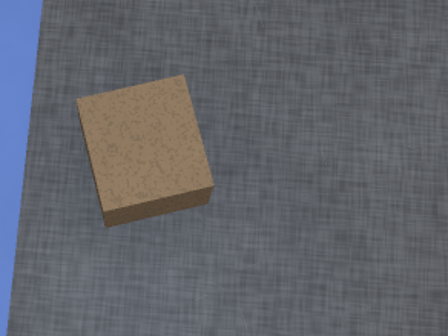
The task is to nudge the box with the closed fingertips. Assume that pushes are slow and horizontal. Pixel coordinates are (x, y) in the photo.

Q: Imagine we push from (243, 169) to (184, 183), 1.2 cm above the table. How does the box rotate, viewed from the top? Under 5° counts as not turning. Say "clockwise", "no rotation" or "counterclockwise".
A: clockwise
